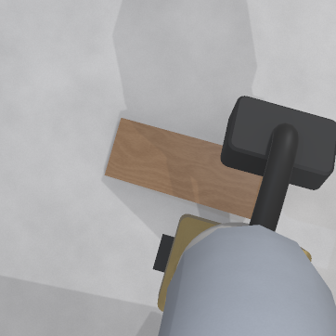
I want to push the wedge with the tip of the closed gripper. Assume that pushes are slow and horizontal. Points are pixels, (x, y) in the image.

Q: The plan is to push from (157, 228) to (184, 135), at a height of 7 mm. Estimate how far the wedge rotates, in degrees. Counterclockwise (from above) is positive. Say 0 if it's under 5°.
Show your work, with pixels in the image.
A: In the image, it goes mostly up.
The center of mass is at (204, 172).
The push's line passes left of the center of mass.
Pushing up, left of the center of mass, turns it clockwise.
Answer: -41
